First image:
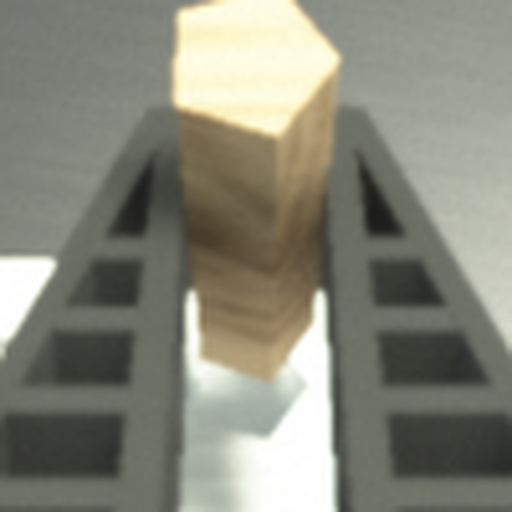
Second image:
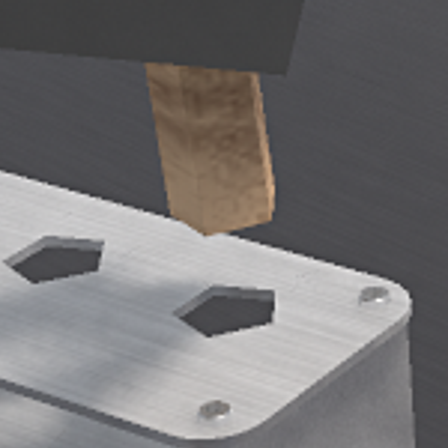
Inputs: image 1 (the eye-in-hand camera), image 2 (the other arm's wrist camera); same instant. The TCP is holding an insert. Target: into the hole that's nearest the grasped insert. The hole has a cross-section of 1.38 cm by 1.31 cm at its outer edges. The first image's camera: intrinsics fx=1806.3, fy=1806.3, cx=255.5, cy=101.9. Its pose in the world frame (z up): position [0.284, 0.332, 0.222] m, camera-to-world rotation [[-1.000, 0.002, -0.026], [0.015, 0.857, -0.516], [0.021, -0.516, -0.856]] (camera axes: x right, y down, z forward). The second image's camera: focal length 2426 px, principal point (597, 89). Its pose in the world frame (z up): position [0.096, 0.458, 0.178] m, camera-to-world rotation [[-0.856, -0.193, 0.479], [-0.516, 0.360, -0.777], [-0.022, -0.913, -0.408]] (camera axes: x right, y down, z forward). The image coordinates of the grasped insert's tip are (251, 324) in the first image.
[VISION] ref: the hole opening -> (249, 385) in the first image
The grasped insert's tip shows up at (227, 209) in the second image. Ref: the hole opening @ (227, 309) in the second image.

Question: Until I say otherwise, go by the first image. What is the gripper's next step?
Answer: Tilt the insert's top 3° farther from the camera, pivoting on its tip. Move the insert 0.2 cm closer to the camera. Then guide it straight in.
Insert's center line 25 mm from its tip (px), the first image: (250, 232)
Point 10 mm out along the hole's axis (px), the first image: (251, 351)
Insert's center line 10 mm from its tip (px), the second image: (216, 138)
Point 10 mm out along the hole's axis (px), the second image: (221, 239)
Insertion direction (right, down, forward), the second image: [0.02, 0.91, 0.41]
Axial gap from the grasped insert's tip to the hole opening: 1.4 cm
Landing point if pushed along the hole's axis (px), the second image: (236, 304)
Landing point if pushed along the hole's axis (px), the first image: (249, 372)
